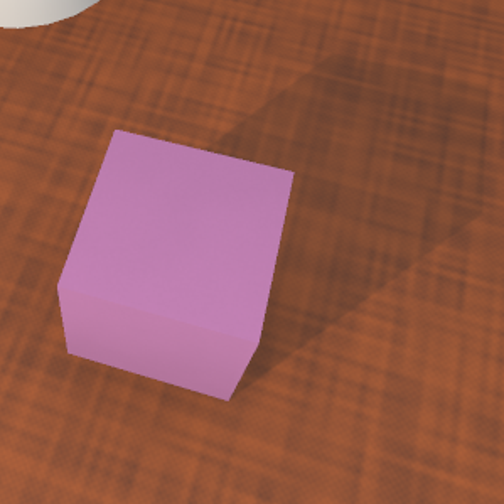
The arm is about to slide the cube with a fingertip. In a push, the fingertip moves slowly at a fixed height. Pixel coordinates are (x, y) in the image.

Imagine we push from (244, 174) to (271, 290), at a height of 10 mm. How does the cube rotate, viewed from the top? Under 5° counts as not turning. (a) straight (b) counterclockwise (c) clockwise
c
